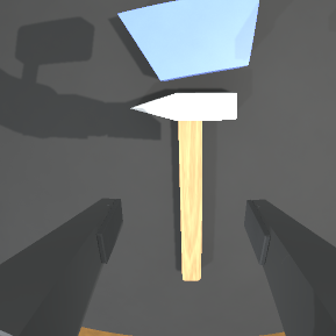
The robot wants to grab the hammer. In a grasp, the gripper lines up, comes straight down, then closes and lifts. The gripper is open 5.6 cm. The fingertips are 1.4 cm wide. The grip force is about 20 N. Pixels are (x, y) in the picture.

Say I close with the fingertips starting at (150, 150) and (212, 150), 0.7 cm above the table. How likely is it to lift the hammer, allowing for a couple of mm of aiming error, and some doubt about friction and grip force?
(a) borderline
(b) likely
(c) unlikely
b
